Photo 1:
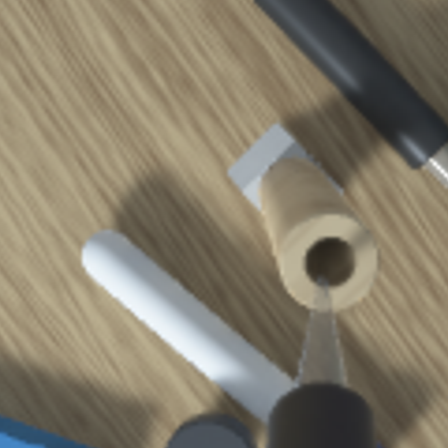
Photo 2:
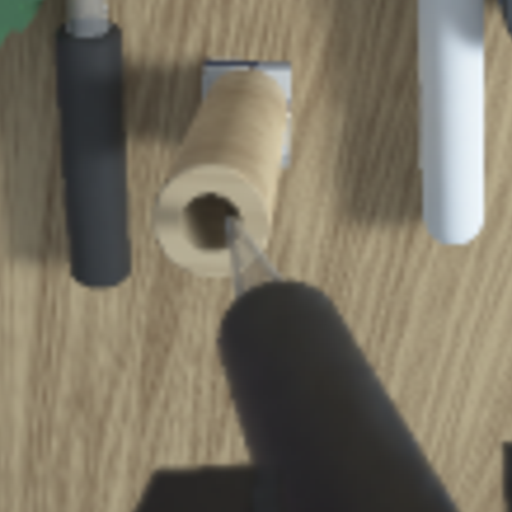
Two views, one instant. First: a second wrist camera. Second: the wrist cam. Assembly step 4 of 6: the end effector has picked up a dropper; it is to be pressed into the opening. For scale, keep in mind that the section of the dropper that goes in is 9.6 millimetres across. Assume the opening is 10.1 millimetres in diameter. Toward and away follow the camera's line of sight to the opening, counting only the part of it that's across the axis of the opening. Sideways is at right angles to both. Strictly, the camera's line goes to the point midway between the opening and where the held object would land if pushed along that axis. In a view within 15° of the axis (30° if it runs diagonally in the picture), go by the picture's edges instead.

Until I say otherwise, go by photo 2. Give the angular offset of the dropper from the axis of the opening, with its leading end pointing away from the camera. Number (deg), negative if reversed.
5
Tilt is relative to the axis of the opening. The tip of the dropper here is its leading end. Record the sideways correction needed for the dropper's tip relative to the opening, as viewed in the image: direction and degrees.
Right, 11°
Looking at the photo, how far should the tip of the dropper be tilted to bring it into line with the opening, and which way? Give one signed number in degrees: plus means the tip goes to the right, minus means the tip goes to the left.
11°
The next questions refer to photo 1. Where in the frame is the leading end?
(322, 281)
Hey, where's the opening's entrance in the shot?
(330, 262)
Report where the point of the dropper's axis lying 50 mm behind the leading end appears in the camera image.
(321, 432)
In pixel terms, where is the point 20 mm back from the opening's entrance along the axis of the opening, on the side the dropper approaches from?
(345, 292)
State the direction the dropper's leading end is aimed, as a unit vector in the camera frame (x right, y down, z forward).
[-0.03, -0.46, 0.89]
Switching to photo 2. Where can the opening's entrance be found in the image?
(210, 223)
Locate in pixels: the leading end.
(231, 220)
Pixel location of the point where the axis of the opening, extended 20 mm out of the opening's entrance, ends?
(197, 268)
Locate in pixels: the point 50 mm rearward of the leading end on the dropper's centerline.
(282, 343)
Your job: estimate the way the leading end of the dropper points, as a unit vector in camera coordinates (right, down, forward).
[-0.29, -0.16, 0.94]
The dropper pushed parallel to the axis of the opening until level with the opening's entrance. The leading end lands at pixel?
(231, 217)
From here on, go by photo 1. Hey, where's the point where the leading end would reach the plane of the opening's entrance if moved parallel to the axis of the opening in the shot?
(321, 279)
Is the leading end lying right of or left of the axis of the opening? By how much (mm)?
Left, 2.9 mm
